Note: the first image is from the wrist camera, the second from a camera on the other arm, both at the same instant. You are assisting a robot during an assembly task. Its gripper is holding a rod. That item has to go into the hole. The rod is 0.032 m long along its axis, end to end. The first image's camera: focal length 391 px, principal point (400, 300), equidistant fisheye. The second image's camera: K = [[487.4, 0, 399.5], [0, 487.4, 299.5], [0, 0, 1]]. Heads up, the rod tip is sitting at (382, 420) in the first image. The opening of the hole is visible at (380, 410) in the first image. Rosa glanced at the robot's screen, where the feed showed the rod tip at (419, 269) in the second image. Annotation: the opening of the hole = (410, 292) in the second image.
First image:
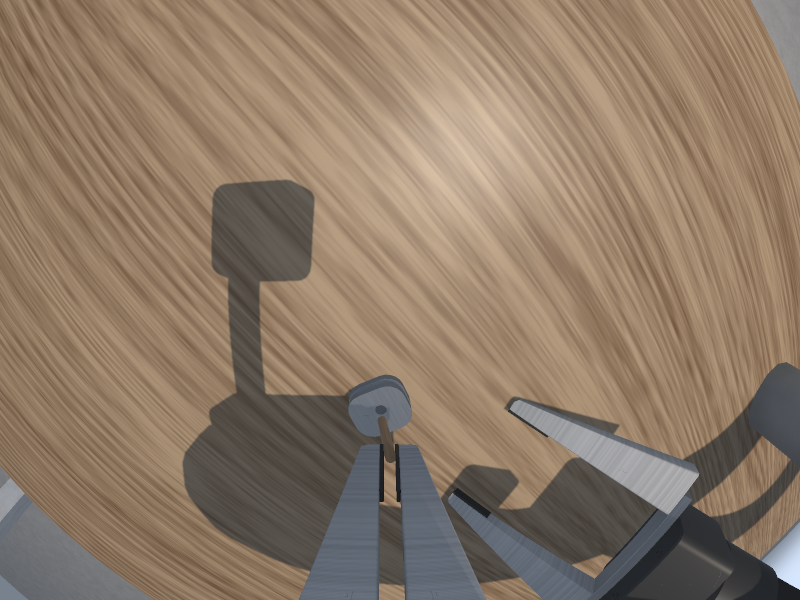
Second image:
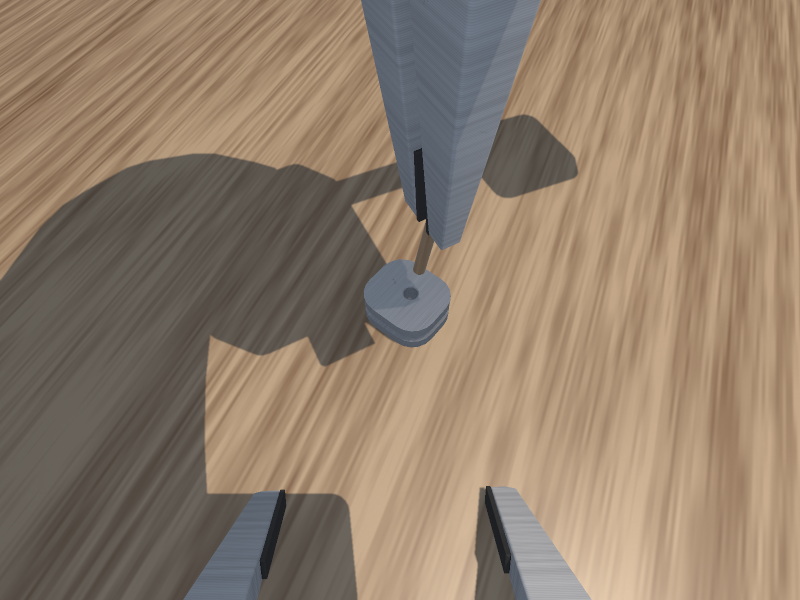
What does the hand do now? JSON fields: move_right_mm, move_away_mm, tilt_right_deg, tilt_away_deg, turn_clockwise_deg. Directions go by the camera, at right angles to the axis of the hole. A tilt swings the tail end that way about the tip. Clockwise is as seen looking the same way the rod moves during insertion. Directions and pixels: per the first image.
{"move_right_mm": -0.4, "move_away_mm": 2.9, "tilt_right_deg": -5, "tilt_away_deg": 6, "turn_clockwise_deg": 0}
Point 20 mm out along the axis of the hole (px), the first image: (381, 434)
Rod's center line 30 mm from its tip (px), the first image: (390, 455)
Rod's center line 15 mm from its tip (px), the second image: (426, 242)
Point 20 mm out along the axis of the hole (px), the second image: (411, 259)
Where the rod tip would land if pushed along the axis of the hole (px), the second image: (418, 290)
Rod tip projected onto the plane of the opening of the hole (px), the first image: (381, 405)
